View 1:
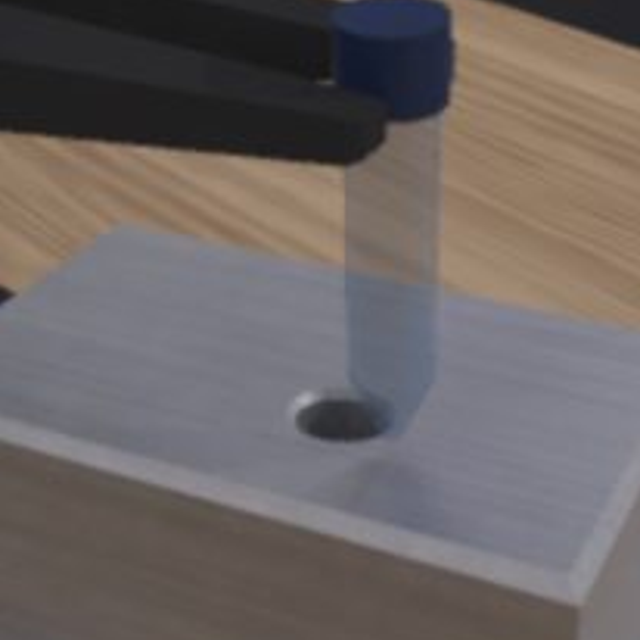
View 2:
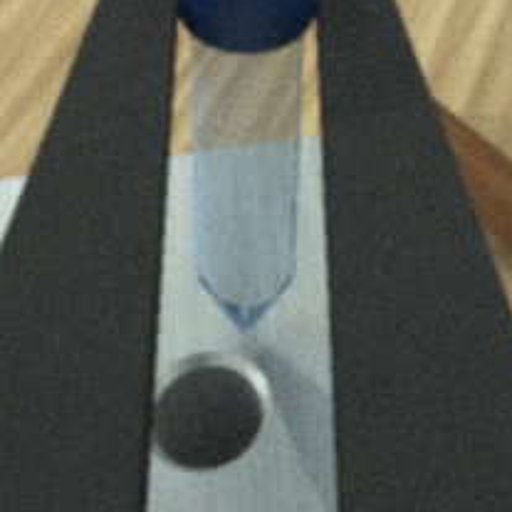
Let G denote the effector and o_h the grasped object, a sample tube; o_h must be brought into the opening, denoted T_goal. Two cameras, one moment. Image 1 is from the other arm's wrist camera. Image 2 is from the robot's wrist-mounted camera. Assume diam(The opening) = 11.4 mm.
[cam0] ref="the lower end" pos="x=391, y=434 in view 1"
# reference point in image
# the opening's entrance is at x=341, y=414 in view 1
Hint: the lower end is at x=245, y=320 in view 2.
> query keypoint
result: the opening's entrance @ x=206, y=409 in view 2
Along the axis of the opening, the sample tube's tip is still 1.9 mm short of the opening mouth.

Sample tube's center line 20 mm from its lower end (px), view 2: x=246, y=189
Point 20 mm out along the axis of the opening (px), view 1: x=345, y=266
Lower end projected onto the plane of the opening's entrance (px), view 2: x=247, y=332
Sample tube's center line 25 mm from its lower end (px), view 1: x=391, y=251
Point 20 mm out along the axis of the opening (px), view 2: x=178, y=284

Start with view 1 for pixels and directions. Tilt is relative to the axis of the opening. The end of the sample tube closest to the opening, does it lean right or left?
It leans right.

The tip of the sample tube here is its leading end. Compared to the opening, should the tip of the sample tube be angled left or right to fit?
Left.
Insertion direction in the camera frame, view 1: [0.01, 0.93, 0.35]

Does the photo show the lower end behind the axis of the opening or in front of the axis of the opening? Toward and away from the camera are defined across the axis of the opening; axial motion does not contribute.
In front

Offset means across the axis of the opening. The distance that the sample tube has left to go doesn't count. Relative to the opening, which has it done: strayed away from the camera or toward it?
toward
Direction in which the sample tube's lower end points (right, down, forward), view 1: [0.06, 0.89, 0.45]

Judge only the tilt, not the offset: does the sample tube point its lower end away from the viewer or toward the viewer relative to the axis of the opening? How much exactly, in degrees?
7° away

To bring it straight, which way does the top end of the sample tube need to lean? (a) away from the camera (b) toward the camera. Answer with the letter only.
a
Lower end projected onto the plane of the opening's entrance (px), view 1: x=390, y=448

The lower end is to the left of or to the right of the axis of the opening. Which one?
Right

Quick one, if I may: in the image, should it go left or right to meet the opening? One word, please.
left
